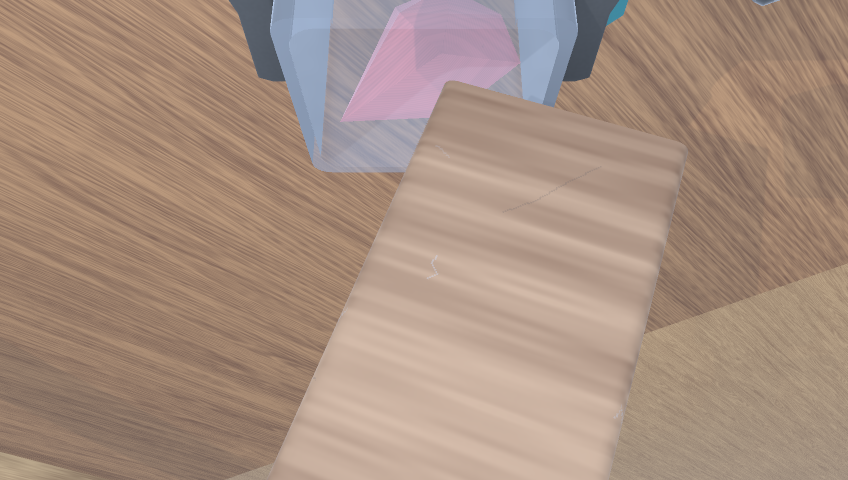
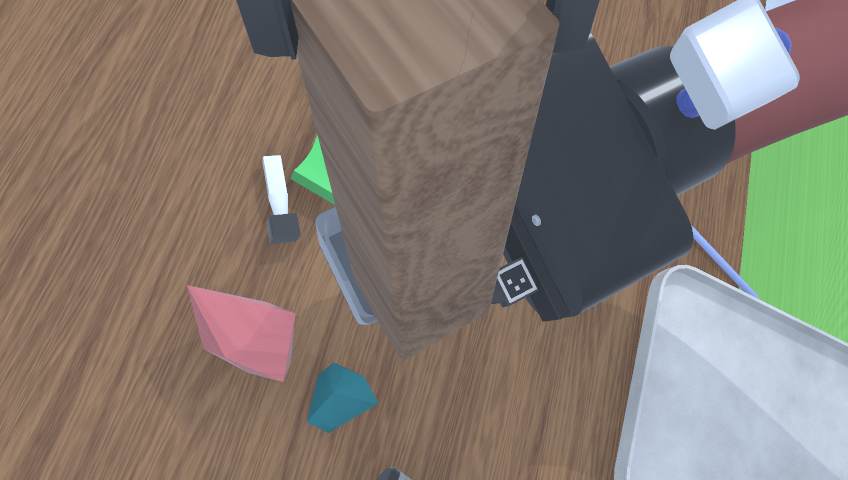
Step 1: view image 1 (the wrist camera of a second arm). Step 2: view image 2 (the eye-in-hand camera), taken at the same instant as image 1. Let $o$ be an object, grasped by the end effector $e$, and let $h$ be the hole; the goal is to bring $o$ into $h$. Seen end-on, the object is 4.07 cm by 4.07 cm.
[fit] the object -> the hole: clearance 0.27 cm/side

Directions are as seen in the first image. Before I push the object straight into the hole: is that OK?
Not yet. Swing the object's rear end 20.4° to the right and 3.9° further from the camera, pivoting on its leading end. Twist it 2.7° clockwise, as seen from its rear end. Move the object 23 mm to the left and 3 mm nearer to the camera. Then push it straight in.

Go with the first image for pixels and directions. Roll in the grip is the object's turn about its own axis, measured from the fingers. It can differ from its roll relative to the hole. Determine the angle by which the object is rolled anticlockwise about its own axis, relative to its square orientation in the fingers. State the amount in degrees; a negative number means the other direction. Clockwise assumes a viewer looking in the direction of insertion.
29.7

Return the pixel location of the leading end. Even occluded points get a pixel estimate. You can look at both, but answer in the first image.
(546, 175)

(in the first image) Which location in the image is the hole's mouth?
(424, 109)

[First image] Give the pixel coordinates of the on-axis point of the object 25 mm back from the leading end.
(506, 293)

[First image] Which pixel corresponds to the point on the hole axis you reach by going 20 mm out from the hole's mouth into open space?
(424, 200)

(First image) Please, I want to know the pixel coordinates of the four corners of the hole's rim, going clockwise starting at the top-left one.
(283, 28), (564, 28), (523, 167), (324, 167)

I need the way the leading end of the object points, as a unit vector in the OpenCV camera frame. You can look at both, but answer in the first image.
[0.35, -0.85, 0.39]

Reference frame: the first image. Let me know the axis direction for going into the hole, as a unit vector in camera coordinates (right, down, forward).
[0.00, -0.92, 0.39]

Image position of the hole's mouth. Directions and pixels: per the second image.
(393, 246)

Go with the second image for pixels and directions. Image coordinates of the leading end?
(421, 293)

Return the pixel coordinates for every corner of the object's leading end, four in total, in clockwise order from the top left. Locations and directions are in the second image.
(352, 277), (438, 231), (491, 310), (401, 361)

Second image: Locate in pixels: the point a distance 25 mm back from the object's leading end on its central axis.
(420, 267)

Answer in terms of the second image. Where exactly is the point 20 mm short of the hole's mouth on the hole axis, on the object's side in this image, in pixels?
(397, 239)

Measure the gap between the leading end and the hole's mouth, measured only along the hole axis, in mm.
15

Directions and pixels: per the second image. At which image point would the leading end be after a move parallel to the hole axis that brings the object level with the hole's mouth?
(416, 295)

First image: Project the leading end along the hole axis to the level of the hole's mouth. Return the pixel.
(540, 110)
